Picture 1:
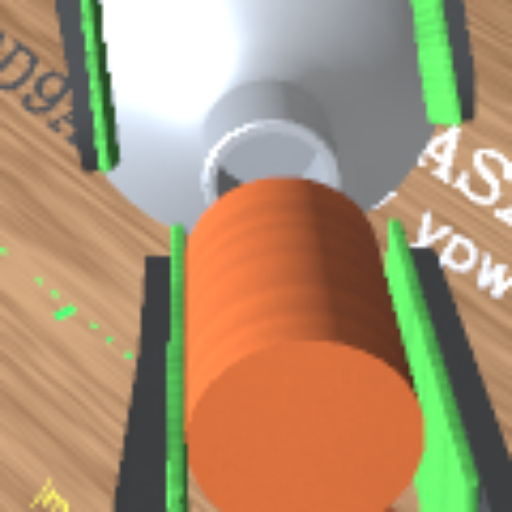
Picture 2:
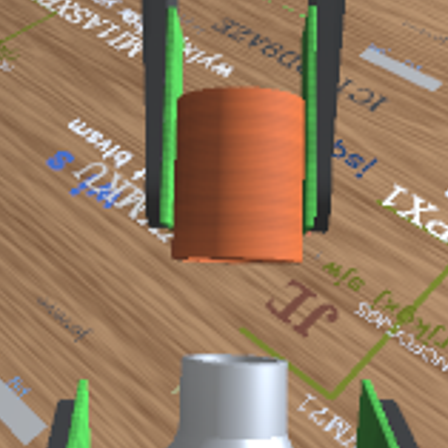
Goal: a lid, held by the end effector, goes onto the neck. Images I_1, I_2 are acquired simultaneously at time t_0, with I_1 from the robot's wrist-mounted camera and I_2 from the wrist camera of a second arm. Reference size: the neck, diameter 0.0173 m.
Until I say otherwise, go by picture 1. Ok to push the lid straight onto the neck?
Yes. It's lined up and straight, so guide it straight on.
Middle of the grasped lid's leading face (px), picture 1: [282, 260]
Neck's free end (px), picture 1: [272, 183]
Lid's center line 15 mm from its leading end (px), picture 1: [294, 351]
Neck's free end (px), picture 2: [234, 358]
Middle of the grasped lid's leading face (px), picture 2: [236, 261]
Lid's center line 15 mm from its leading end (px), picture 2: [238, 172]
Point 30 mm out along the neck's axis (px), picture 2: [238, 176]
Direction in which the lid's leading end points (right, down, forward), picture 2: [-0.04, 0.99, -0.15]
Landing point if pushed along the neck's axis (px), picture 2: [234, 358]
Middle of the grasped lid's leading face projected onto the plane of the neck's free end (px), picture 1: [272, 183]
